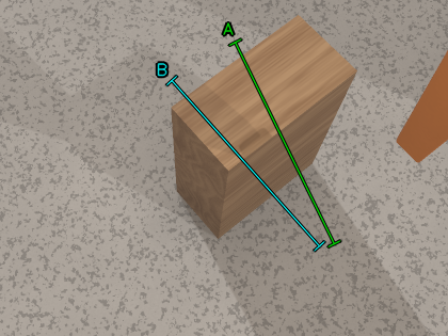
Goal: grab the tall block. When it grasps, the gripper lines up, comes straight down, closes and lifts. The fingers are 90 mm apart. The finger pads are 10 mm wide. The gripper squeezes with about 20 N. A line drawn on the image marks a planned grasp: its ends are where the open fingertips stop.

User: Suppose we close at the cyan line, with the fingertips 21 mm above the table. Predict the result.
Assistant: It's held firmly, and lifts cleanly.
